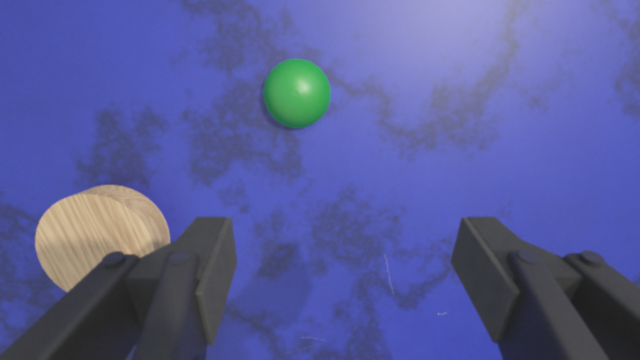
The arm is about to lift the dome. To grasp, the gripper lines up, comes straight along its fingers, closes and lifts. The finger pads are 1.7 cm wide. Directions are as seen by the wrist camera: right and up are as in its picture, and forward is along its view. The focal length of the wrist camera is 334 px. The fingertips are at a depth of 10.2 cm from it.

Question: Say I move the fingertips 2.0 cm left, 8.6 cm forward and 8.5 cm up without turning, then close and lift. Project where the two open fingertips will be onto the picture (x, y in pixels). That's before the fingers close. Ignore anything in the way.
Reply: (237, 60) and (357, 61)

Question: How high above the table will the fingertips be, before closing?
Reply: 1.4 cm

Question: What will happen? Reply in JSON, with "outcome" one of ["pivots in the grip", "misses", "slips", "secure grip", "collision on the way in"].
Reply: {"outcome": "slips"}

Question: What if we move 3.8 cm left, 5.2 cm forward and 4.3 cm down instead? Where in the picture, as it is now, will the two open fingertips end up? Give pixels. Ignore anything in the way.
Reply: (181, 314) and (327, 313)
